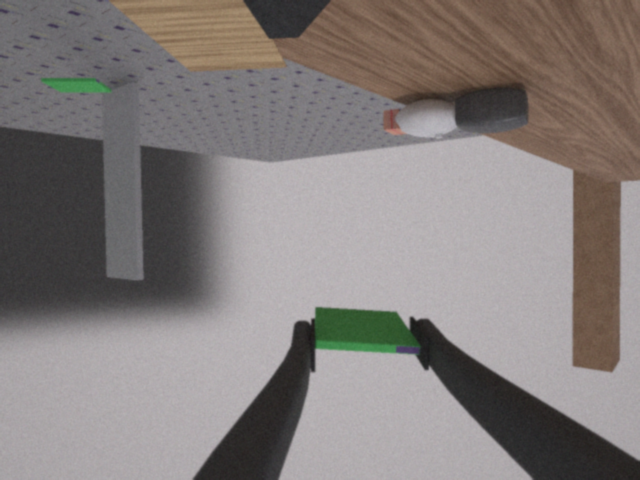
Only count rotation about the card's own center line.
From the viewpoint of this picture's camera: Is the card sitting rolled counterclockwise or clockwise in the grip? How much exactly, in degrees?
Clockwise, 4°
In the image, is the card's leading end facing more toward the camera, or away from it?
Away
